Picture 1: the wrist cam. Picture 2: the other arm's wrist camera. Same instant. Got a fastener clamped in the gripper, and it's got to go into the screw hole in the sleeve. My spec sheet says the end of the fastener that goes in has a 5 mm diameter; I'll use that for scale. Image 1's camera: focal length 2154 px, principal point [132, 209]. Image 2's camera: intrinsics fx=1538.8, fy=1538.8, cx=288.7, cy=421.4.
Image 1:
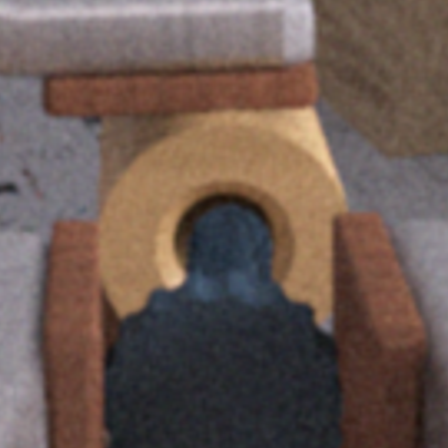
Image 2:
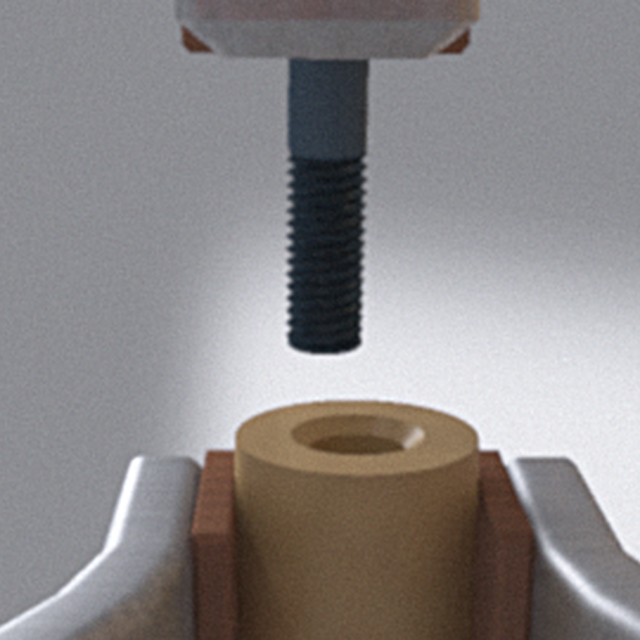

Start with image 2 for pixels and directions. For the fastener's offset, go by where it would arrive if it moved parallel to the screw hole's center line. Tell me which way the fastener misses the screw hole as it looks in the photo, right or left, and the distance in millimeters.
Left, 2 millimeters

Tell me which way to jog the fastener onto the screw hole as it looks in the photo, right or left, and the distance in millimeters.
Right, 2 millimeters

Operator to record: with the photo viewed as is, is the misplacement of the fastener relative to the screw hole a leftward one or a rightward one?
Leftward

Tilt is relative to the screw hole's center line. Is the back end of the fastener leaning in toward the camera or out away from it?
toward

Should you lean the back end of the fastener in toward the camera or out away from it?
away
